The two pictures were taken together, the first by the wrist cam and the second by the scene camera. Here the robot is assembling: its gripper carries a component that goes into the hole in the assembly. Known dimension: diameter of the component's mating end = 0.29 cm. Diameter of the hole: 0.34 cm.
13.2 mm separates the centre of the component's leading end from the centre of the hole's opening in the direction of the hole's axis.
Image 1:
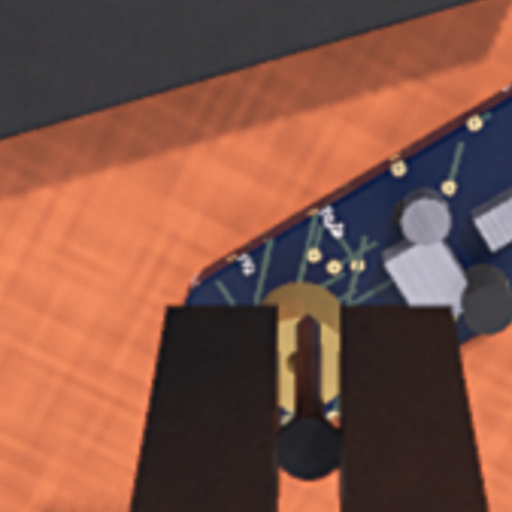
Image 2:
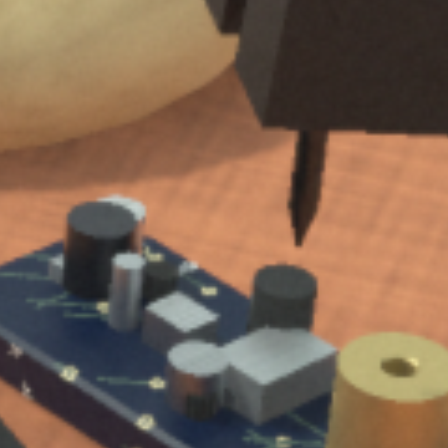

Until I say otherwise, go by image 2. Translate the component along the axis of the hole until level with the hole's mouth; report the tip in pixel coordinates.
[282, 366]
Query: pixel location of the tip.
[298, 247]
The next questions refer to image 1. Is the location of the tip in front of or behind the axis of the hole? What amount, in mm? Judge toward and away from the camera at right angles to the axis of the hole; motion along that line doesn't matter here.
11.2 mm in front
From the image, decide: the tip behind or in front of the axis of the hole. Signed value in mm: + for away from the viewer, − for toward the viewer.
-11.2
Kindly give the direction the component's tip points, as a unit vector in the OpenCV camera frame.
[0.00, -0.38, 0.93]
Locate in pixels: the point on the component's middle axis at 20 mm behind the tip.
[308, 385]
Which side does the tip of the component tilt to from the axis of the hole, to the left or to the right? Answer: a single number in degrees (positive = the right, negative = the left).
0
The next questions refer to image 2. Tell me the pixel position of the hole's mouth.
[399, 366]
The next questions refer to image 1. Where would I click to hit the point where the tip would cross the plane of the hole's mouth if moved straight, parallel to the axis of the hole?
[307, 276]
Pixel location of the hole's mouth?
[300, 364]
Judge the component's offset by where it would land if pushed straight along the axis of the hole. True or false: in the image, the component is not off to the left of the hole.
True
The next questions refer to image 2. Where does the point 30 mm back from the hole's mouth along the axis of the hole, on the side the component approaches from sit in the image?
[440, 90]
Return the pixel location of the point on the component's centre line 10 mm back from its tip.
[310, 153]
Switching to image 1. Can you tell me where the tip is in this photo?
[308, 315]
